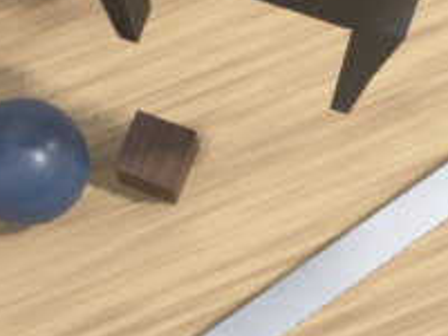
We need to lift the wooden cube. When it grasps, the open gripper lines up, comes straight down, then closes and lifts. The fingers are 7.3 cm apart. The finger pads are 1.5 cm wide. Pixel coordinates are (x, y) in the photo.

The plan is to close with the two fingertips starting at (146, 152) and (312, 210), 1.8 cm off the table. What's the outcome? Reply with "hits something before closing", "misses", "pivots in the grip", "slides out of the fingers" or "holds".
hits something before closing
